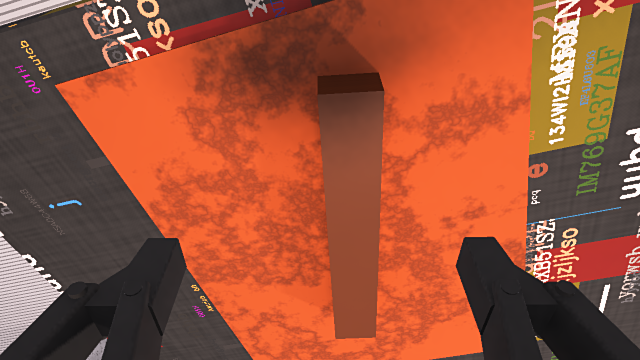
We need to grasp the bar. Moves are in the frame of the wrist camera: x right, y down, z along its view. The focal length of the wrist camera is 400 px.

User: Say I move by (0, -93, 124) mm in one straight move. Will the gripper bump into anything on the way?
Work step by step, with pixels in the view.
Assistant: Path of the gripper's tip: (321, 252) to (320, 71)
Height above the table: 163 mm to 8 mm
Nothing is in the way.
Answer: No.
